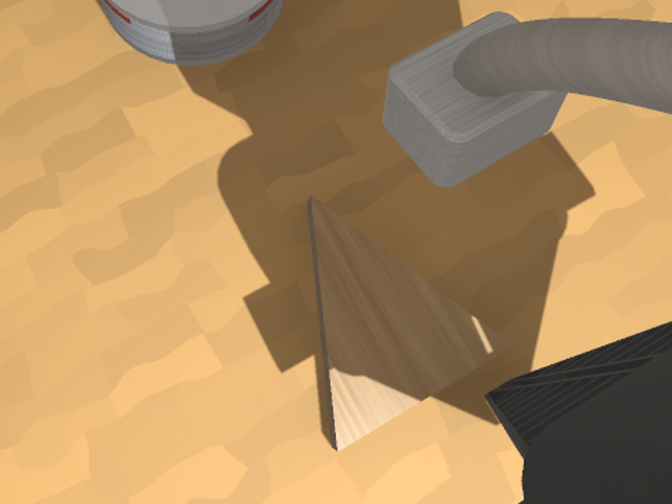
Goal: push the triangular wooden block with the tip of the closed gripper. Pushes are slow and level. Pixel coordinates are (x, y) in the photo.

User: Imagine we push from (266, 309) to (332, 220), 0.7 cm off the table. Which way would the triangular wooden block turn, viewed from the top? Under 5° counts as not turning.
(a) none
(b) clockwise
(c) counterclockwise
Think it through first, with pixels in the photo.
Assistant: In the photo, it goes mostly up.
The center of mass is at (381, 325).
The push's line passes left of the center of mass.
Pushing up, left of the center of mass, turns it clockwise.
Answer: b
